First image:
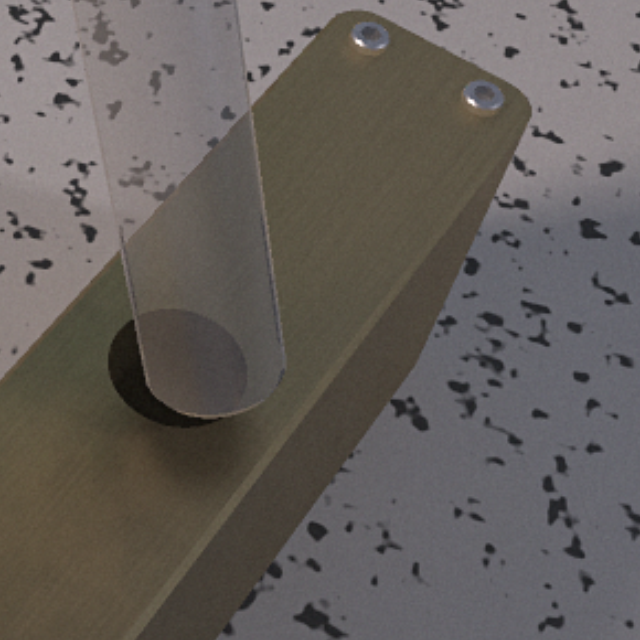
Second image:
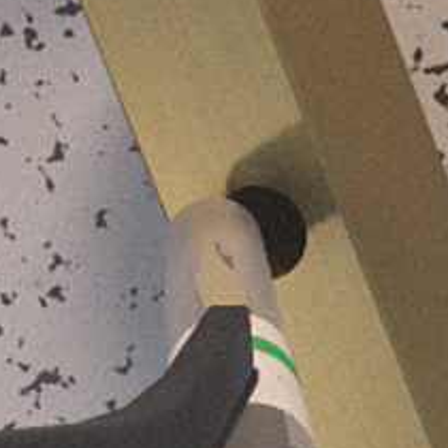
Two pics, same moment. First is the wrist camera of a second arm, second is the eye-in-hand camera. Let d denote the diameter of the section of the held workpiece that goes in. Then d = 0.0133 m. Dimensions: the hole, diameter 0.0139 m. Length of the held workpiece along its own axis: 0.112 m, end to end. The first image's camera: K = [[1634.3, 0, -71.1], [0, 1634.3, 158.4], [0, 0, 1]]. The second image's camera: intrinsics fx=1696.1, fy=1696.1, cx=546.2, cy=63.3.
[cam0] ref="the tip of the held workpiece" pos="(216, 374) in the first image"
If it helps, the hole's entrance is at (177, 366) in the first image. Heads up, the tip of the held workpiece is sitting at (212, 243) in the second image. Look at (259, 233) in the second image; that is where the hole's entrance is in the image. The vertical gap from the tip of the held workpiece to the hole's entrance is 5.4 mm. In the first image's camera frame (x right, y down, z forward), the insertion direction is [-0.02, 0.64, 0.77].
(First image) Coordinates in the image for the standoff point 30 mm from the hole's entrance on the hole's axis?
(227, 175)
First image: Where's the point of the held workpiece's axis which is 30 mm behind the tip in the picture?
(171, 110)
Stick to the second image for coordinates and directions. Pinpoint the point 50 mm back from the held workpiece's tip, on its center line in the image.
(228, 357)
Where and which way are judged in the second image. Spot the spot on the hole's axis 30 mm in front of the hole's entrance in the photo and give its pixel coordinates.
(180, 306)
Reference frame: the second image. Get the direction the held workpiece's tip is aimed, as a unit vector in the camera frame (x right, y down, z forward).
[-0.23, -0.15, 0.96]
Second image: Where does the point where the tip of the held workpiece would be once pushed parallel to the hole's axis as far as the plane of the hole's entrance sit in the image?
(225, 231)
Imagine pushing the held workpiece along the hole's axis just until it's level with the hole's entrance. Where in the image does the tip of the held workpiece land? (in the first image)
(207, 404)
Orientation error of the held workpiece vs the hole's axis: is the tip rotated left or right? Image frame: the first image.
Right
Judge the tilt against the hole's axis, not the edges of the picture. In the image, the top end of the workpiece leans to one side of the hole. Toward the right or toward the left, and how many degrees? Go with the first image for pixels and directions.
Toward the left, 19°
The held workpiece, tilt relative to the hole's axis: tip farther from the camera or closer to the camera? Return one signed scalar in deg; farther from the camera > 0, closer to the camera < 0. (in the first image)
-12
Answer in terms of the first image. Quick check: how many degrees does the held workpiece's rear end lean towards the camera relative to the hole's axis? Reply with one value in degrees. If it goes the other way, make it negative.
-12
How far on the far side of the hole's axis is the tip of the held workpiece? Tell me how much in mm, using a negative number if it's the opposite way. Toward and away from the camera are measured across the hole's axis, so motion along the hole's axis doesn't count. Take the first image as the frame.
-3
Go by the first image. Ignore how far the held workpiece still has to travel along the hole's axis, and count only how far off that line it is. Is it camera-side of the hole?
Yes.
